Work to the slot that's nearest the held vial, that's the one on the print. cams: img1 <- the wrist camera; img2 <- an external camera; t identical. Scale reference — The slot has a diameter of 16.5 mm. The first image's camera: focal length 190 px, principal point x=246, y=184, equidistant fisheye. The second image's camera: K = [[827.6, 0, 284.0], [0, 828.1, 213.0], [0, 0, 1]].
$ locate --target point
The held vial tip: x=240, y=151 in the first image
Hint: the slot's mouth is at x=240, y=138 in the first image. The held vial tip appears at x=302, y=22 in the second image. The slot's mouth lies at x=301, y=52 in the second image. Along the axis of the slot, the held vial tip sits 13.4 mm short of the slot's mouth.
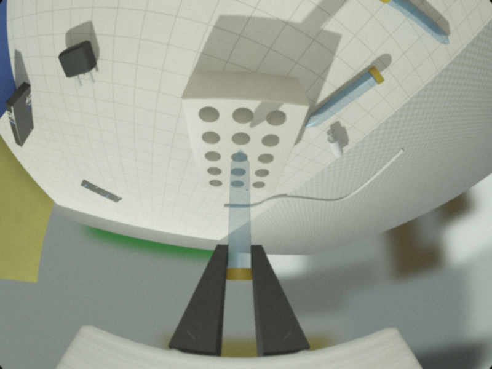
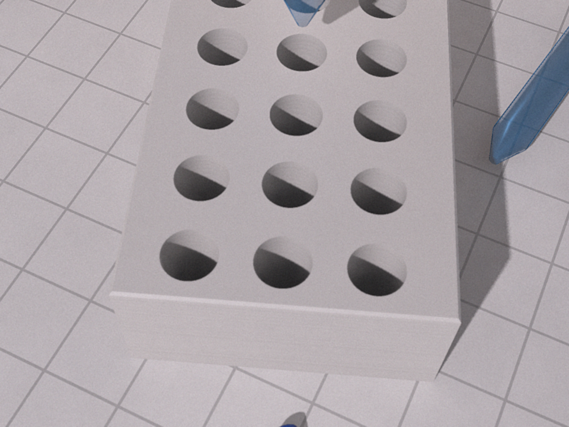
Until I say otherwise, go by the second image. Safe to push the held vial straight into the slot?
Yes. It's lined up and straight, so guide it straight in.
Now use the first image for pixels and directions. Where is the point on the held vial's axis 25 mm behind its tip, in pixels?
x=240, y=176
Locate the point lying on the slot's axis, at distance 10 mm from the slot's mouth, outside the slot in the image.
x=240, y=147
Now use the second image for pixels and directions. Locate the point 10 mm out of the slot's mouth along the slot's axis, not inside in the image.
x=302, y=30
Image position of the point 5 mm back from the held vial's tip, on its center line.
x=303, y=11
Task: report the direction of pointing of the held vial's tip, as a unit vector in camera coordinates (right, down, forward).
[-0.02, 0.53, 0.85]
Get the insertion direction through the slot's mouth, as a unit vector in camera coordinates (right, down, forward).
[-0.02, 0.53, 0.85]
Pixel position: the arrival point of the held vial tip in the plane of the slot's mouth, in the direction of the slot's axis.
x=301, y=52
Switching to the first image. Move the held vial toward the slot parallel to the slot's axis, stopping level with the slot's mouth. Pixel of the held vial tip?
x=240, y=139
